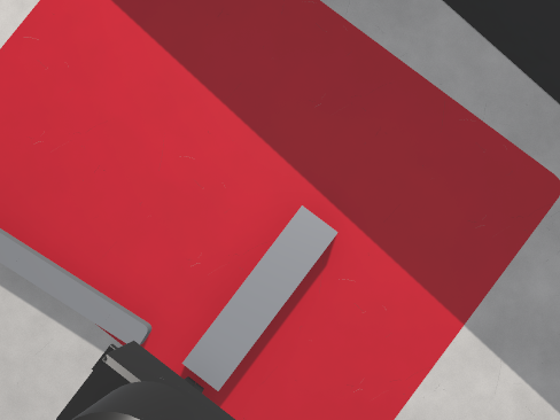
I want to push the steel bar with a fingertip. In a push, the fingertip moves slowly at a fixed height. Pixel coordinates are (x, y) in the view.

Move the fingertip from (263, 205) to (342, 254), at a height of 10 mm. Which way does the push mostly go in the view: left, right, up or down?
right

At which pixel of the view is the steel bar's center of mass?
(261, 296)

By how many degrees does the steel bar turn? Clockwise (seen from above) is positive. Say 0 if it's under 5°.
33
